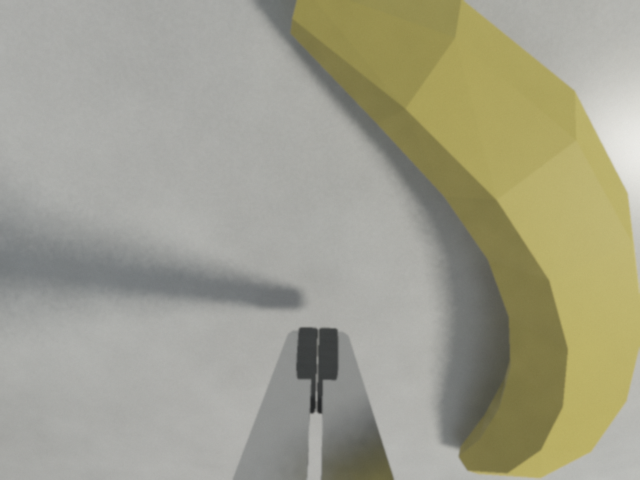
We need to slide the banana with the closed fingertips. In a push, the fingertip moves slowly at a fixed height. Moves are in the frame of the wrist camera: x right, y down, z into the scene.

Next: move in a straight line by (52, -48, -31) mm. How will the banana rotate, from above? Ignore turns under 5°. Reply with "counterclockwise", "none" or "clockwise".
clockwise

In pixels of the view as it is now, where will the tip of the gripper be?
(570, 140)

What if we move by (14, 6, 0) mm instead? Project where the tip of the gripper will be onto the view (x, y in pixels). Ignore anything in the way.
(367, 357)
